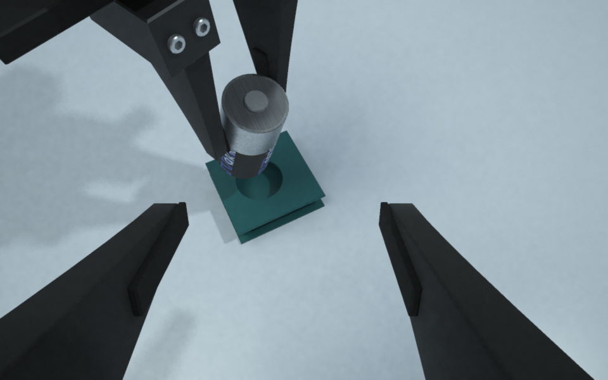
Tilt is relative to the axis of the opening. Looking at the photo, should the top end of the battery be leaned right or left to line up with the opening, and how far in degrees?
Left, 11°
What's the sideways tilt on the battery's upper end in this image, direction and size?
Right, 11°
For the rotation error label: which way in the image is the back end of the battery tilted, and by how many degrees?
Right, 11°
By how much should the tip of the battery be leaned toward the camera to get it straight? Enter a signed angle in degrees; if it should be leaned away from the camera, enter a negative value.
12°
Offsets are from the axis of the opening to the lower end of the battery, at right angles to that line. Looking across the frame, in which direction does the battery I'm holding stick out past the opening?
To the left.
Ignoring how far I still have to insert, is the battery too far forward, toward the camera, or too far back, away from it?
It's too far forward.
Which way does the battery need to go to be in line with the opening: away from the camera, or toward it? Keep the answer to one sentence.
It needs to go away from the camera.
